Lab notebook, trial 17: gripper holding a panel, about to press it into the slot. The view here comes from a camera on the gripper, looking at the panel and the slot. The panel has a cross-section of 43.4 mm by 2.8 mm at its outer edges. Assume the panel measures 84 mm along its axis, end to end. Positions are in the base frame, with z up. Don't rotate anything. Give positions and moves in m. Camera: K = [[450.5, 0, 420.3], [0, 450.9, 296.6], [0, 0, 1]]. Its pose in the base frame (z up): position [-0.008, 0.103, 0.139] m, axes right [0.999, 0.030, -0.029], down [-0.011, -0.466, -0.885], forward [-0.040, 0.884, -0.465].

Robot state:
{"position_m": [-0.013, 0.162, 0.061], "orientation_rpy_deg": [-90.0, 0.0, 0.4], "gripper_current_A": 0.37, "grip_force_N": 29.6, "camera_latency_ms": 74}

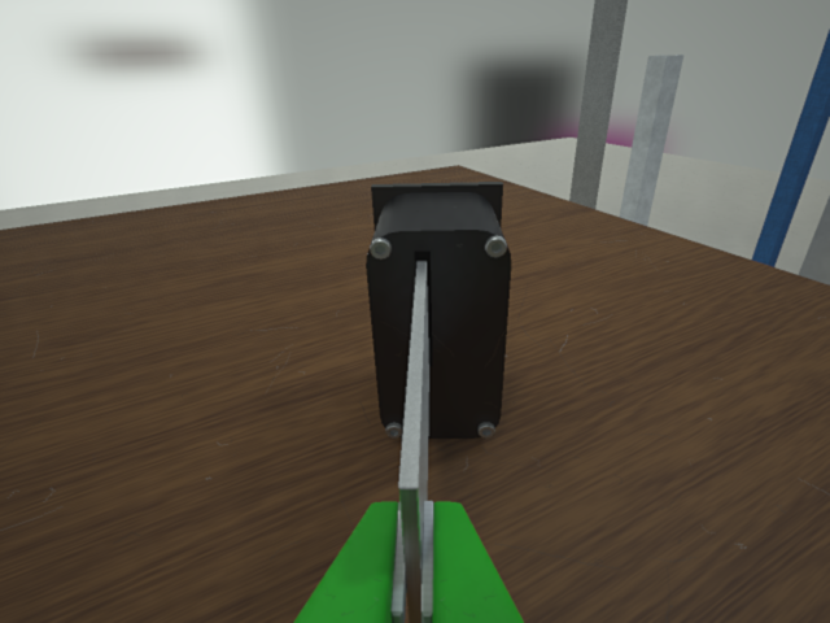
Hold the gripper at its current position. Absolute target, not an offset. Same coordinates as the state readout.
[-0.013, 0.162, 0.061]
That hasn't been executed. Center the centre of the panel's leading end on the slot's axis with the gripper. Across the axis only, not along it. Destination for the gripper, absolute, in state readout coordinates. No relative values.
[-0.013, 0.162, 0.061]
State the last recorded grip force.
29.6 N
